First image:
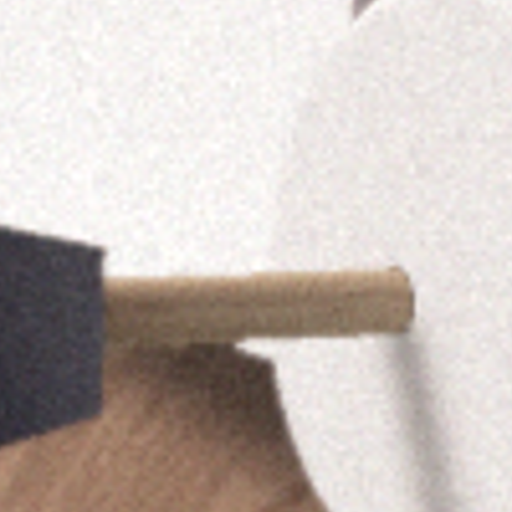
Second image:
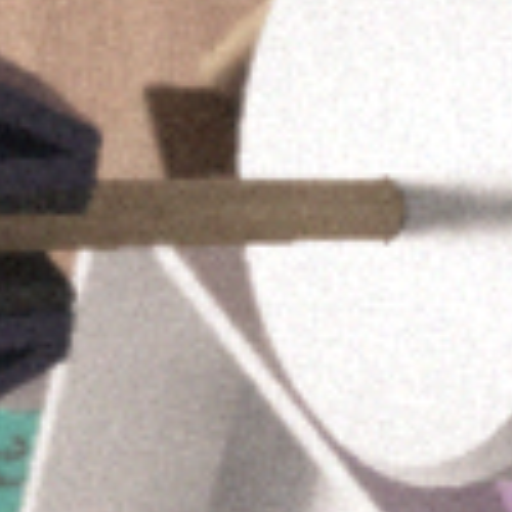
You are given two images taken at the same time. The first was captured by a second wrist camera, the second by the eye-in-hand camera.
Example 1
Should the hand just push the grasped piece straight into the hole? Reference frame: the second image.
Yes. It's lined up and straight, so push it straight in.
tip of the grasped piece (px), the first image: [393, 301]
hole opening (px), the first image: [394, 301]
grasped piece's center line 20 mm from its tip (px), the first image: [162, 310]
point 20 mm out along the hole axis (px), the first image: [163, 309]
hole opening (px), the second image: [385, 209]
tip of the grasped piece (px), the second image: [383, 208]
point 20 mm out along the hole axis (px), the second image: [159, 213]
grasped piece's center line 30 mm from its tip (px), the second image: [34, 215]
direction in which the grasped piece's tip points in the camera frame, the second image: [0.93, -0.02, 0.36]
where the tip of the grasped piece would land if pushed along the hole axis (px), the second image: [385, 208]
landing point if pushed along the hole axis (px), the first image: [395, 301]

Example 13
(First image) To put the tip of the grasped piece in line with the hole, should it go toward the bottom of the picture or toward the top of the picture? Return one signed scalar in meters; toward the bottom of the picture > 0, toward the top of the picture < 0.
0.0000
